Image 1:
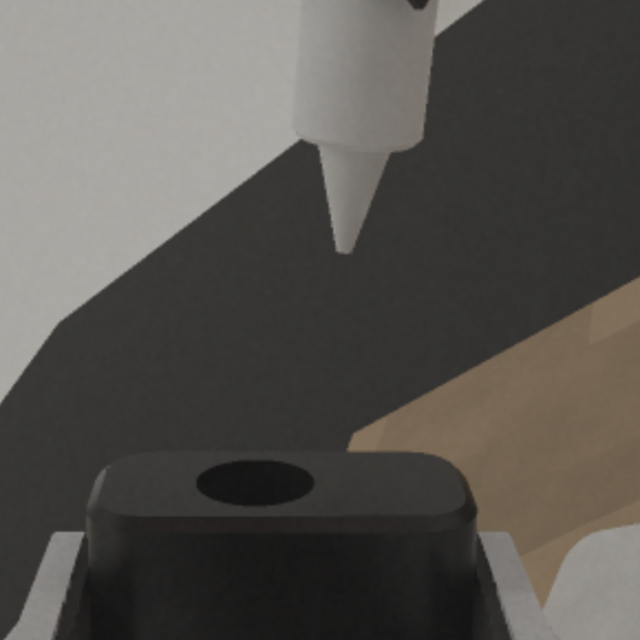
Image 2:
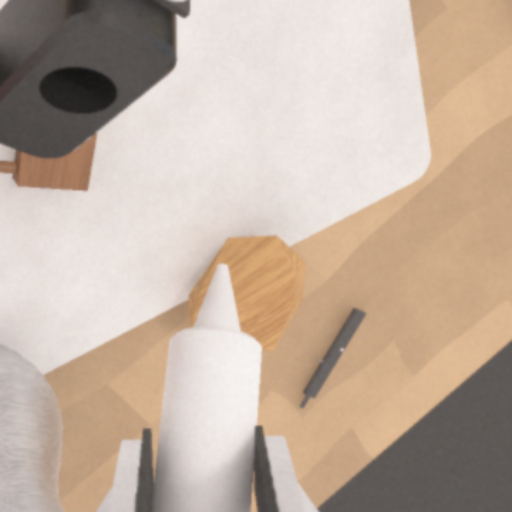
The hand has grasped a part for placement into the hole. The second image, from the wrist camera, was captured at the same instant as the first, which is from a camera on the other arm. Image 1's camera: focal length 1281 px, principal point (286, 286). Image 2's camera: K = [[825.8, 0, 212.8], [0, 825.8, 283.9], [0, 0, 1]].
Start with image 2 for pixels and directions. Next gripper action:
Tilt the part's rear end 7 degrees right, pivoting on its tip. Move the part 26.5 mm left and 35.1 mm towards the camera. Then slide it straight in.
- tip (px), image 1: (344, 251)
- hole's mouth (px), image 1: (255, 481)
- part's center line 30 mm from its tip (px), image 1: (365, 35)
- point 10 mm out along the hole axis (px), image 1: (255, 396)
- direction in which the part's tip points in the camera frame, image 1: [-0.08, 0.94, 0.33]
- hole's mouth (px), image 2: (78, 91)
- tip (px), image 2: (222, 266)
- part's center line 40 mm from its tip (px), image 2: (205, 462)
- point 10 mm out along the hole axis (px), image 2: (76, 141)
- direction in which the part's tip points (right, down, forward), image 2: [0.08, -0.92, 0.39]
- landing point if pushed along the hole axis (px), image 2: (219, 193)
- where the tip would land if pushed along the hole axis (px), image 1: (342, 365)
